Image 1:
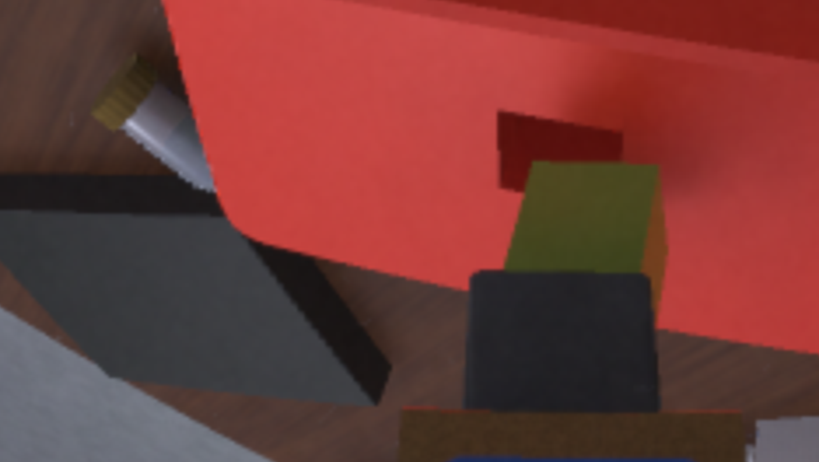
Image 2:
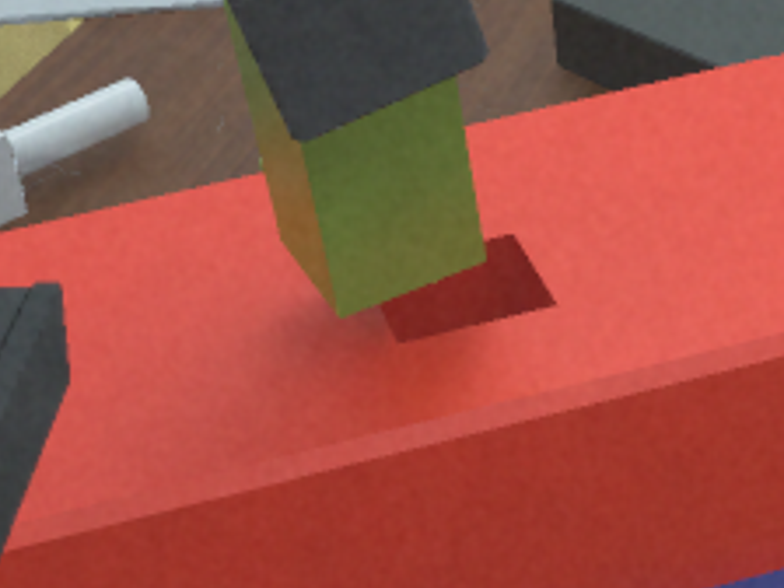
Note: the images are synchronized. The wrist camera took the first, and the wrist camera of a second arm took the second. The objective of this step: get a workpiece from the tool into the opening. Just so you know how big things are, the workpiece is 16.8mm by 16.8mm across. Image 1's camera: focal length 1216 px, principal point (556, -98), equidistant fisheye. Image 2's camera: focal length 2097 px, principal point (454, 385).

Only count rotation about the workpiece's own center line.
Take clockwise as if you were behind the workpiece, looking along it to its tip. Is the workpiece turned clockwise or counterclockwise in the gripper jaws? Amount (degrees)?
Counterclockwise, 10 deg

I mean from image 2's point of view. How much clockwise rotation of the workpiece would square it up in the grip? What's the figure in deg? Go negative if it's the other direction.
10

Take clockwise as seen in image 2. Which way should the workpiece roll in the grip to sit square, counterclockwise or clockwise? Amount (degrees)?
Clockwise, 10 deg
